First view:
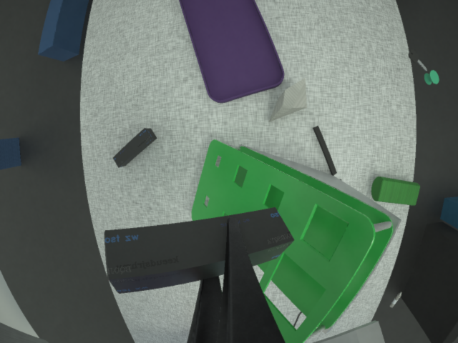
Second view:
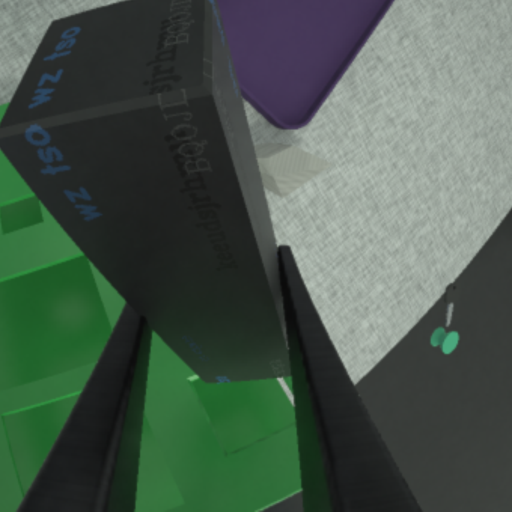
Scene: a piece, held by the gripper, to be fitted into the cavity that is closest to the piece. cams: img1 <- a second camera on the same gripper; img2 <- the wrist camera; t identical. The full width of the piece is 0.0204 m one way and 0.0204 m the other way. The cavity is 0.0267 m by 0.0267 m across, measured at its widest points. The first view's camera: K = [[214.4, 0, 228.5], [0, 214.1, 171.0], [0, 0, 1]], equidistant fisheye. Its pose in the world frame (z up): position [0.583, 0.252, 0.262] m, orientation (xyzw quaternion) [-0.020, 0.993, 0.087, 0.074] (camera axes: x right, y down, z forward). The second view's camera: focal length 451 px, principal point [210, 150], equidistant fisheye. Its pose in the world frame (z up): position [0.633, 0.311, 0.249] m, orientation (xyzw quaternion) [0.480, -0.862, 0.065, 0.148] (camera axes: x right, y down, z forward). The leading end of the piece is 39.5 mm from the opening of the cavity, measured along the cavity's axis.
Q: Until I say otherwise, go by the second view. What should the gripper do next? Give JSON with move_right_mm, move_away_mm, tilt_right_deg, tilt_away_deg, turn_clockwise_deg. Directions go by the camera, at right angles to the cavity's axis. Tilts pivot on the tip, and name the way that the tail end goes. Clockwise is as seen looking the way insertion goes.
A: {"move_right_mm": 2.3, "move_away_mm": -2.9, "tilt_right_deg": 12, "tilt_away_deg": 6, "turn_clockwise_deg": -25}
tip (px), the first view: [276, 233]
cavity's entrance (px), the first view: [322, 232]
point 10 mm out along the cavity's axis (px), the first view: [314, 233]
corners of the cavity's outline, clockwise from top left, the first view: [316, 205], [347, 223], [328, 260], [300, 239]
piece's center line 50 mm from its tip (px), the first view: [182, 254]
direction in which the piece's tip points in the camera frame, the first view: [0.90, -0.06, 0.44]
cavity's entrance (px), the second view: [248, 398]
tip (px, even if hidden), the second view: [249, 340]
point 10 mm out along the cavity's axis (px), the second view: [250, 389]
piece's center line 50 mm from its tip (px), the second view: [192, 225]
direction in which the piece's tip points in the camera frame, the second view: [0.23, 0.68, 0.70]
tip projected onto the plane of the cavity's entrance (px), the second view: [242, 389]
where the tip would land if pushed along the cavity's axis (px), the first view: [318, 229]
